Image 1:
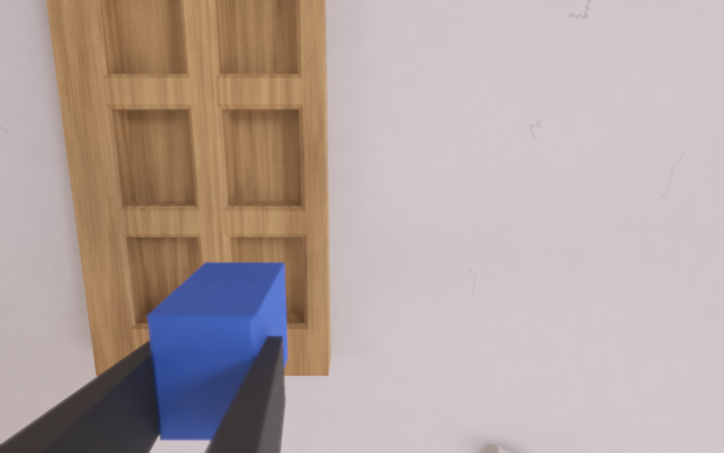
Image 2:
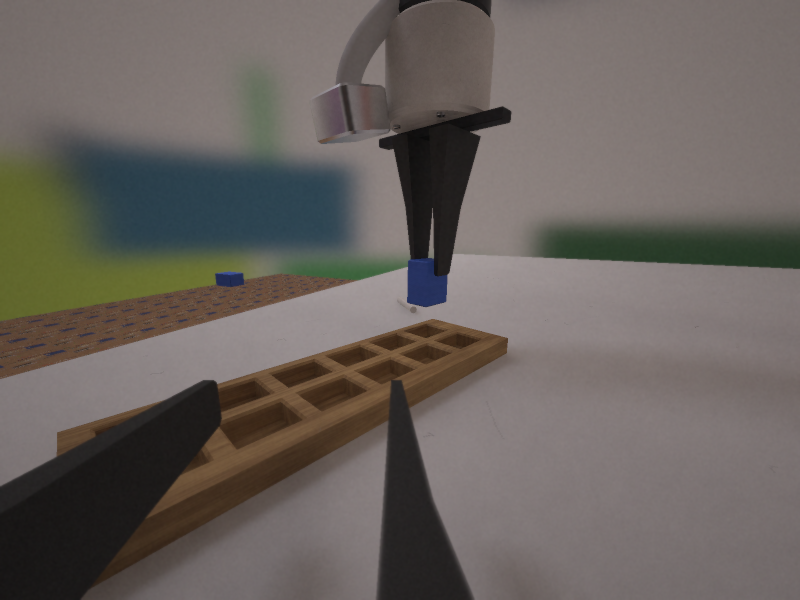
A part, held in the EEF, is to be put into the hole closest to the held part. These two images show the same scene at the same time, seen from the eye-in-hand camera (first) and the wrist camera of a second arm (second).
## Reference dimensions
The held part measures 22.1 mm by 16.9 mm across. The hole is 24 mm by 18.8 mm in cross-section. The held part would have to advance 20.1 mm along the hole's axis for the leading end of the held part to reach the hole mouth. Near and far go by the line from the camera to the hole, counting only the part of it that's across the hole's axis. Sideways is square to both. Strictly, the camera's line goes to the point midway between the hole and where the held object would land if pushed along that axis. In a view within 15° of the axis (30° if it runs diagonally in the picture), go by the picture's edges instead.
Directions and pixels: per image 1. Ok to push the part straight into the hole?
Yes. It's lined up and straight, so slide it straight in.
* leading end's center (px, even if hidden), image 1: (248, 309)
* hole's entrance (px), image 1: (267, 282)
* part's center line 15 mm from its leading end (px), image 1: (230, 340)
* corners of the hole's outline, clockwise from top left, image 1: (228, 238), (301, 238), (304, 325), (234, 325)
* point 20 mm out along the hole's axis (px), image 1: (249, 312)
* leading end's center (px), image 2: (426, 302)
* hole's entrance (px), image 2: (426, 330)
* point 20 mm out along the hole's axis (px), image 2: (427, 302)
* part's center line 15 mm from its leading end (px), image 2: (427, 281)
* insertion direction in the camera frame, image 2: [-0.01, 0.97, 0.24]
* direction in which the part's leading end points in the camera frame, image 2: [-0.01, 0.97, 0.24]
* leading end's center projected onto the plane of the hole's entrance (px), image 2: (426, 330)
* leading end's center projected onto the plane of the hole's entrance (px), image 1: (266, 279)
